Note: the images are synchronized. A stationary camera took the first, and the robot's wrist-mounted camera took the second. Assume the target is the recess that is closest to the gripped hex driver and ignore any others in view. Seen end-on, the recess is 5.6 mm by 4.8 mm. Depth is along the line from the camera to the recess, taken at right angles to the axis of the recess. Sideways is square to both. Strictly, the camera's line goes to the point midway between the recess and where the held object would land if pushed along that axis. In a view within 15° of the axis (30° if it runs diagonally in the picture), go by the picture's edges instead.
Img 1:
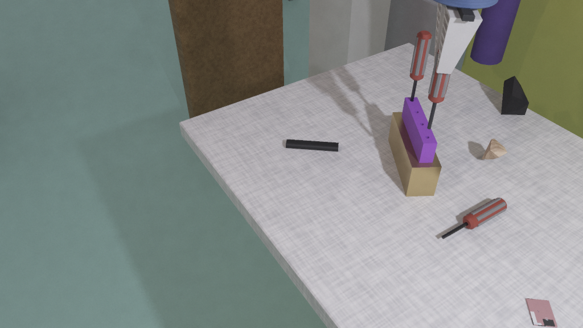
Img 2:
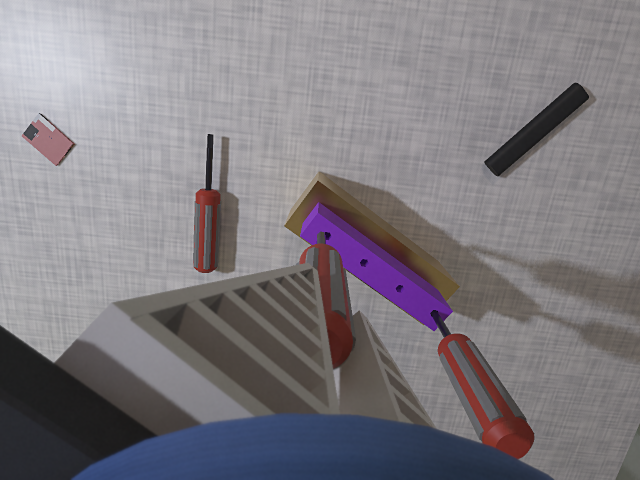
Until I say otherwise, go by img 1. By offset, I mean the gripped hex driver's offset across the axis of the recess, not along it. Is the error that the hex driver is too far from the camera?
No
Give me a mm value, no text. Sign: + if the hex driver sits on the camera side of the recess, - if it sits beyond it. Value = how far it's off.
6.8
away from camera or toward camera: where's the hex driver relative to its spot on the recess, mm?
toward camera, 6.8 mm
